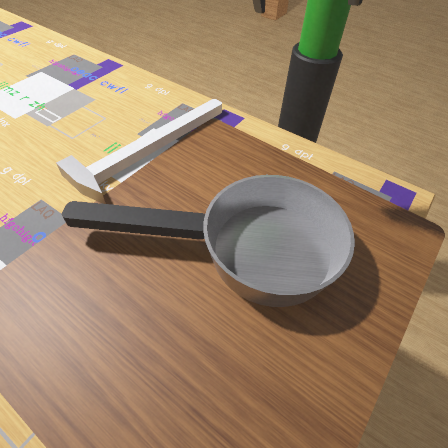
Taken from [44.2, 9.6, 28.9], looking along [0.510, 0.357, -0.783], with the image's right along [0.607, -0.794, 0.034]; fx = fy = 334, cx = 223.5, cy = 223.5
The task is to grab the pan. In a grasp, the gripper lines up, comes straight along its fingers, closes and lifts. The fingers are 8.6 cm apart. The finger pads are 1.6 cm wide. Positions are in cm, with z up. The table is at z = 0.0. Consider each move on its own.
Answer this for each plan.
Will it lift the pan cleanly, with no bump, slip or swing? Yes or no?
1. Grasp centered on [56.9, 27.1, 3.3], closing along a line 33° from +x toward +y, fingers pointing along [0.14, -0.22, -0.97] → No
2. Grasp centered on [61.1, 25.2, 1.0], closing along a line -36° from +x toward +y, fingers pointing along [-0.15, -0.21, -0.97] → No
